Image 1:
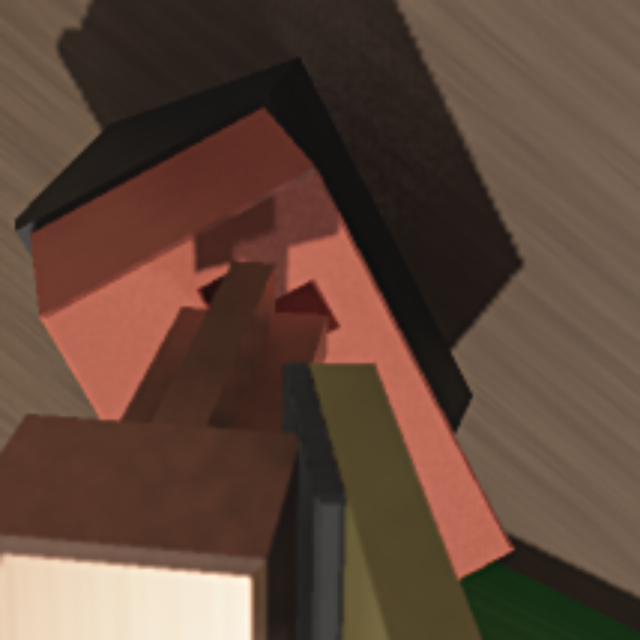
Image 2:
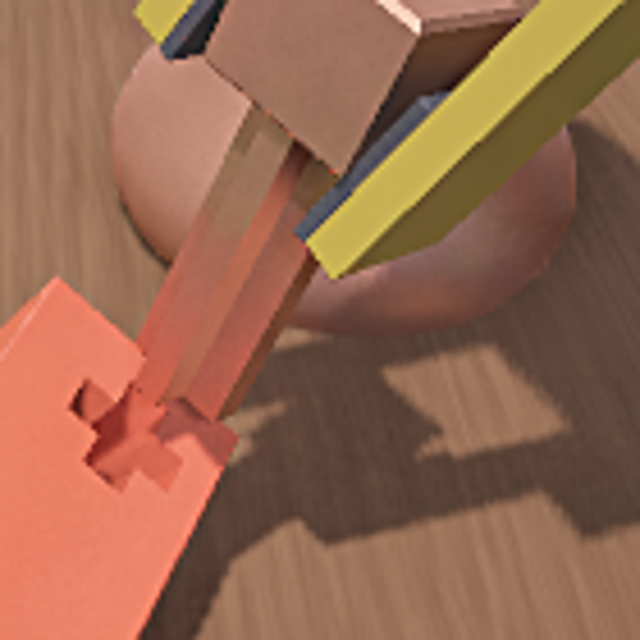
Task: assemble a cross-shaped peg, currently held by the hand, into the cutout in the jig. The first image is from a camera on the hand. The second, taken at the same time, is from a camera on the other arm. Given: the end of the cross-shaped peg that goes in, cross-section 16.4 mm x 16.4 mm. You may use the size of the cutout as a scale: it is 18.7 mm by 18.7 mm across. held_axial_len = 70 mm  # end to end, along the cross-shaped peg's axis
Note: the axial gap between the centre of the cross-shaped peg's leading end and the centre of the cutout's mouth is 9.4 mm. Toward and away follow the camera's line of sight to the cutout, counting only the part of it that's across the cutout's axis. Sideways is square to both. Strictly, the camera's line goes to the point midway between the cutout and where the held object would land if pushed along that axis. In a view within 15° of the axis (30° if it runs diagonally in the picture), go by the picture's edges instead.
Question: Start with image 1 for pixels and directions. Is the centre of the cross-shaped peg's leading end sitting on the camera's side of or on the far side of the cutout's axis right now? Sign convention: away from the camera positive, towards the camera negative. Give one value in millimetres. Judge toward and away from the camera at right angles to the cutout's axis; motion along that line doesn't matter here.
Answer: -5.4

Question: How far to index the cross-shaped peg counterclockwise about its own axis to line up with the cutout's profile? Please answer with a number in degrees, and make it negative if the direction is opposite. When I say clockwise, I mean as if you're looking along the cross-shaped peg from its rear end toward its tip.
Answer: 27

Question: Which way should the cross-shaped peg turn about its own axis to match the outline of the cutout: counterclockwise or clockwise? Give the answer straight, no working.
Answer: counterclockwise

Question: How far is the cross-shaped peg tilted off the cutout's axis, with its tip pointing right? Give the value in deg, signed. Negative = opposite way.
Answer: 18

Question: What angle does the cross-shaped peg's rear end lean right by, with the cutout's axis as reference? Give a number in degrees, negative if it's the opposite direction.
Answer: -18

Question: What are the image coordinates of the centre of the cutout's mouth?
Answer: (258, 340)

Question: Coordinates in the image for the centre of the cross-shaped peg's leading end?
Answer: (254, 327)

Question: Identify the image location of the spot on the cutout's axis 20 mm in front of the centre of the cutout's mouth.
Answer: (289, 403)

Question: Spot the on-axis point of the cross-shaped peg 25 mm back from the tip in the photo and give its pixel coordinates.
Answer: (215, 423)

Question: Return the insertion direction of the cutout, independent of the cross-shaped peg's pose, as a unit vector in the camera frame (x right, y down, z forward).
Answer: [-0.11, -0.27, 0.96]

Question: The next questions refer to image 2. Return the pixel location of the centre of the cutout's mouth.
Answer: (126, 434)

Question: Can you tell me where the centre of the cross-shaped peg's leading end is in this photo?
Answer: (181, 383)

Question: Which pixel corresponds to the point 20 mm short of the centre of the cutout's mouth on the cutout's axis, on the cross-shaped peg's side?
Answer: (211, 369)

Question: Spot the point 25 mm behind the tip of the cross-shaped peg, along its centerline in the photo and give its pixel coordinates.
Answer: (252, 250)

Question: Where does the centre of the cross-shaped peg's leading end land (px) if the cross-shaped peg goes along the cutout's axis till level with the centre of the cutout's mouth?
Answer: (143, 413)

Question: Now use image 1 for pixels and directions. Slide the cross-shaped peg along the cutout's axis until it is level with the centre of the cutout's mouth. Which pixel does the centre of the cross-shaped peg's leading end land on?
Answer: (241, 301)
